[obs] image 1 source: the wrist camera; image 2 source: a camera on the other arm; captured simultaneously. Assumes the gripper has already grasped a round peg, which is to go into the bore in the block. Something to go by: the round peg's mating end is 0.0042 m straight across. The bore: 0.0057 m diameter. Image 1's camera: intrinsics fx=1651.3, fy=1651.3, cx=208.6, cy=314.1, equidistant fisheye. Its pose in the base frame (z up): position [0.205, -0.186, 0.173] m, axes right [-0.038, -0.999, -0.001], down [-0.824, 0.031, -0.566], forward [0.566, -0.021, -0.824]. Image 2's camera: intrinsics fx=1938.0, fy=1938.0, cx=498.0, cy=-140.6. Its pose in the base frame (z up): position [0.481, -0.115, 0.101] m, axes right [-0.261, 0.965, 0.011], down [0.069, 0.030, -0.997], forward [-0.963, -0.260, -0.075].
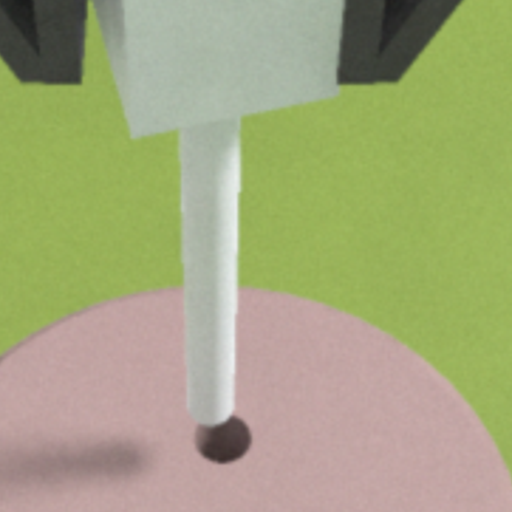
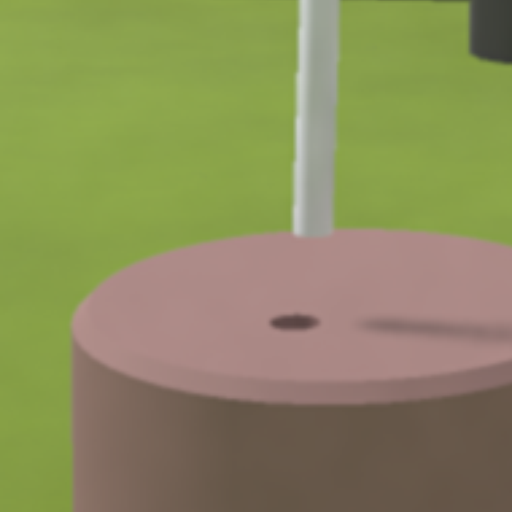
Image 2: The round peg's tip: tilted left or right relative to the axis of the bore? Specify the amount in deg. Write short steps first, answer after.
Tip at (312, 233)
20 mm back along its center line: (318, 51)
If it were straight, that would be at (313, 53)
The difference has a component of 4.8 px right
At about 9.16 px/mm, that's 4.8 / 9.16 = 0.5 mm
Its top leans asin(0.5 / 20) = 1° that way, so its tip points left
Answer: 1 degree left

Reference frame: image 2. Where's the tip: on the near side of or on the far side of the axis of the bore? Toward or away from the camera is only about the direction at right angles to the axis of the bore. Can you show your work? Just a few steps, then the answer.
Image 2: tip at (312, 233), bore at (295, 322)
Image 1: tip at (210, 404), bore at (222, 438)
Let g be the gap along the axis, d the offset away from image 2's camera, and s the offset to the right in image 2
s ≈ 1.9 mm
In image 2 it looks 9.5 mm out along the axis: 0.95 g + 0.3 d = 9.5
In image 1 it looks 3.1 mm out along the axis: 0.5 g - 0.79 d - 0.35 s = 3.1
Solving: g = 9.6 mm, d = 1.3 mm
Answer: Far side

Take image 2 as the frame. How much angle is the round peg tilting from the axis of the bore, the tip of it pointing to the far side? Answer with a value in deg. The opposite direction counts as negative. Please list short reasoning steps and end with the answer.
Tip at (312, 233)
20 mm back along its center line: (318, 51)
If it were straight, that would be at (313, 53)
The difference has a component of 1.9 px to the far side
At about 1.59 px/mm, that's 1.9 / 1.59 = 1.2 mm
Its top leans asin(1.2 / 20) = 3° that way, so its tip points to the near side
Answer: -3

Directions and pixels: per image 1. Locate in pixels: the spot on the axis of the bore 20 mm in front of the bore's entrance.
(224, 322)

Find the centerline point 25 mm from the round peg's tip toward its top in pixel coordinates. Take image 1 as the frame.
(209, 257)

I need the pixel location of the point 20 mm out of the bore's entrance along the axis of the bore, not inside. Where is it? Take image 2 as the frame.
(295, 142)

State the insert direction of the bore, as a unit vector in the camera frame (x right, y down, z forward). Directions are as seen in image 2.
[-0.01, 1.00, 0.07]

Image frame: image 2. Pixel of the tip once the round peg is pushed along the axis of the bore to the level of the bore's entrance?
(312, 318)

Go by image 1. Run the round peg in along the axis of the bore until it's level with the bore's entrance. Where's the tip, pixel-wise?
(210, 456)

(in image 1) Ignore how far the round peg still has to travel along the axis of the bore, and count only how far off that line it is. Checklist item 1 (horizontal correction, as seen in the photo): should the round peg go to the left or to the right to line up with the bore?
Right

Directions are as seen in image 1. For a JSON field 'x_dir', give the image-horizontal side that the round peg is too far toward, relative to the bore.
left
